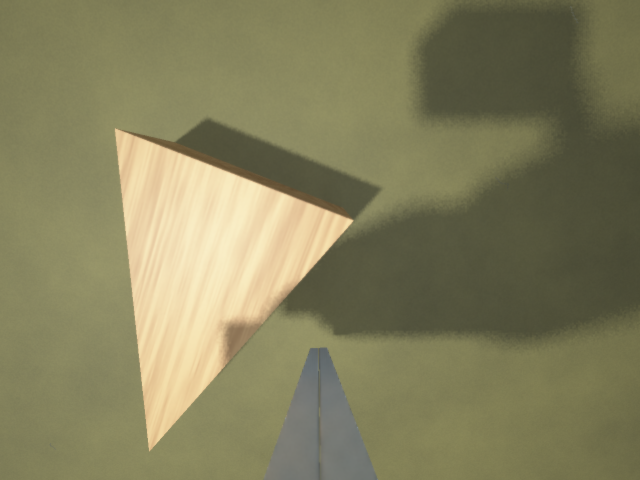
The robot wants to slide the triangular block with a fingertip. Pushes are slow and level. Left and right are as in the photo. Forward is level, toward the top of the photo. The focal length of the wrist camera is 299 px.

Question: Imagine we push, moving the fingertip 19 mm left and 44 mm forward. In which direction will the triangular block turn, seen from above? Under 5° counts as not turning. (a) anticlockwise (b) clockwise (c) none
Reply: a
